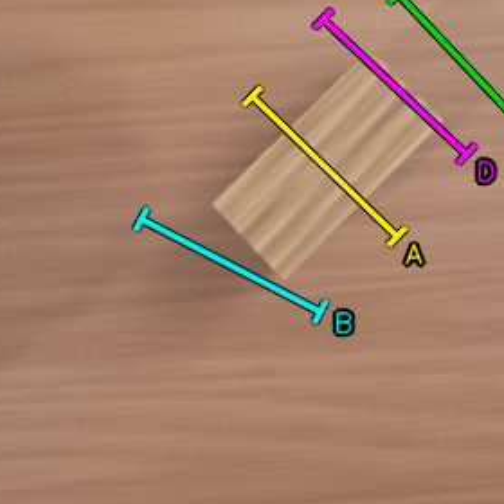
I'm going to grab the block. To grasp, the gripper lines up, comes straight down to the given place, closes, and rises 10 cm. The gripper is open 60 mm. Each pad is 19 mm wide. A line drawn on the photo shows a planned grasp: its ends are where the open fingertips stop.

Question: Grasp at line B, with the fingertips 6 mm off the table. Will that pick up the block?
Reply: No.
